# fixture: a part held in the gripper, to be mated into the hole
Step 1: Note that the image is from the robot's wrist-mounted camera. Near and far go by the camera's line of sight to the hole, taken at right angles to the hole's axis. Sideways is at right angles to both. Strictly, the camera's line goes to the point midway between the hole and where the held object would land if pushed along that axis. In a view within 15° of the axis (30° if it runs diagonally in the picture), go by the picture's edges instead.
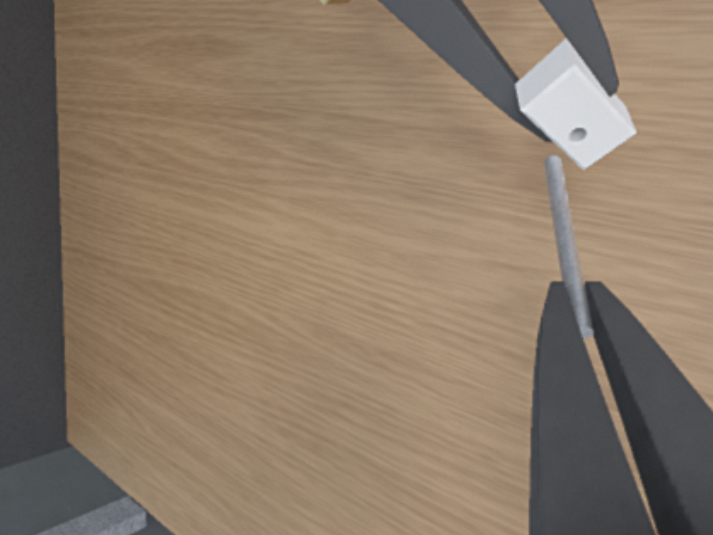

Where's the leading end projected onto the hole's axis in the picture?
[585, 162]
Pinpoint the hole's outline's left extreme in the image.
[569, 138]
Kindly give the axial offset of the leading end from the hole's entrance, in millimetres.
14.7
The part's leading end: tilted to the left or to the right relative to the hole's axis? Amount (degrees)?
2.1° right
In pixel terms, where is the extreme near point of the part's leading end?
[550, 156]
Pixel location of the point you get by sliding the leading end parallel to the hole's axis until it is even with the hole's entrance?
[545, 136]
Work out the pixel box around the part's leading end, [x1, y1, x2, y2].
[543, 155, 561, 169]
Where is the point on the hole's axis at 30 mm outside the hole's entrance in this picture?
[595, 193]
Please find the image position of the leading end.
[552, 162]
